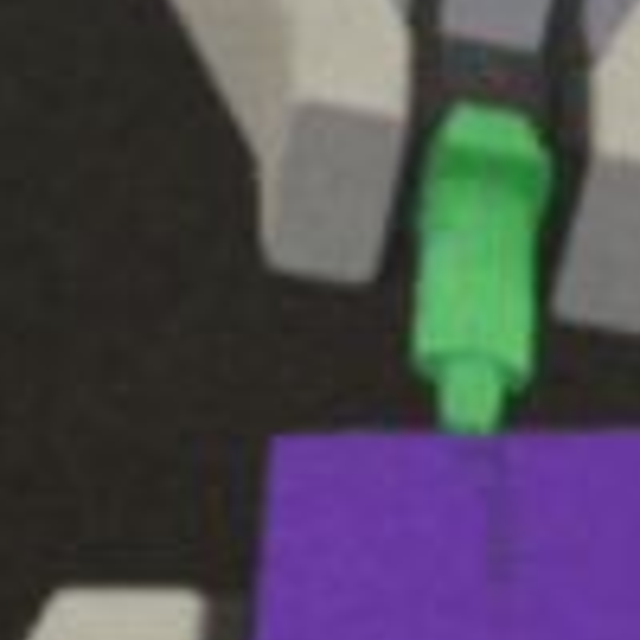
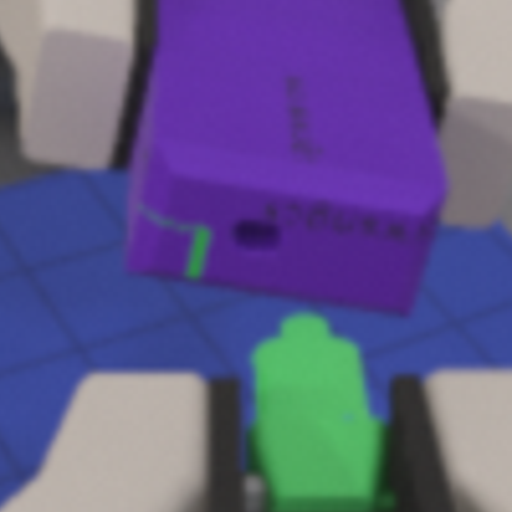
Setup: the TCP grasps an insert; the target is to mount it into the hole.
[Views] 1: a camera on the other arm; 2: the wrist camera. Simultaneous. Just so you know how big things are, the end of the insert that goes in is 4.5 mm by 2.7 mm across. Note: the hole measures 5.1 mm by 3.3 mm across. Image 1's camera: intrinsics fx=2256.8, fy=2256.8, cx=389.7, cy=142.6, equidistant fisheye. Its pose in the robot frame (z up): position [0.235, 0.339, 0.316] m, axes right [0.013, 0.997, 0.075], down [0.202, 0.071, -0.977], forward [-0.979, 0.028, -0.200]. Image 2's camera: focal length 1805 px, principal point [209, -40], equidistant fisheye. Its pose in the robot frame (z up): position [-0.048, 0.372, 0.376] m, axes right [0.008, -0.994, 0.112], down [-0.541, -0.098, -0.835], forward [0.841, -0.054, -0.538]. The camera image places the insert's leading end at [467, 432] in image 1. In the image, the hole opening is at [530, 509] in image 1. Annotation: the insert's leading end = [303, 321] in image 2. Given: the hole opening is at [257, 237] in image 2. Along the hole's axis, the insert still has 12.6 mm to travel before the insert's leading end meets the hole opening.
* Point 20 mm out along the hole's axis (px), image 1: [517, 376]
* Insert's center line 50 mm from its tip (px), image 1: [486, 88]
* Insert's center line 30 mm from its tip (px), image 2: [316, 468]
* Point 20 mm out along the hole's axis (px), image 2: [265, 352]
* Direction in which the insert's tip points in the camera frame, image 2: [0.01, -0.19, 0.98]
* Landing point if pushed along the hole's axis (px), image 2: [296, 251]
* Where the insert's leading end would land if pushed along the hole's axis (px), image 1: [472, 520]
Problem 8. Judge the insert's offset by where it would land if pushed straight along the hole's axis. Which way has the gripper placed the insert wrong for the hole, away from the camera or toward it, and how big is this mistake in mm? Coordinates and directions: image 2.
Away from the camera, 2.0 mm.
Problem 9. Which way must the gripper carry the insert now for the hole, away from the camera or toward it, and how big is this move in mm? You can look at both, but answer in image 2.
Toward the camera, 2.0 mm.
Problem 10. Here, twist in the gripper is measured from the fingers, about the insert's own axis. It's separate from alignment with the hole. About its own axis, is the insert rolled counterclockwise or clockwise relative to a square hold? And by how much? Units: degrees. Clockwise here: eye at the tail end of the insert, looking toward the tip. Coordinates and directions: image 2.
Can't tell exactly from this view: probably between 14° clockwise and 14° counterclockwise. I'd look again from closer, or from another side.
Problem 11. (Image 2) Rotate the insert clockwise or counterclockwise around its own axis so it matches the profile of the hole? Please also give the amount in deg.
Can't tell exactly from this view: probably between 30° clockwise and 2° clockwise. A closer look or another angle would help.
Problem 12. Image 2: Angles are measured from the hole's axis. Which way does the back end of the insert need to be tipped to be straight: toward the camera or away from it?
The back end needs to be tipped away from the camera.
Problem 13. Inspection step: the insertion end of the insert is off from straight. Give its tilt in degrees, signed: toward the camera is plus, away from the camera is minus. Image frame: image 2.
-11°
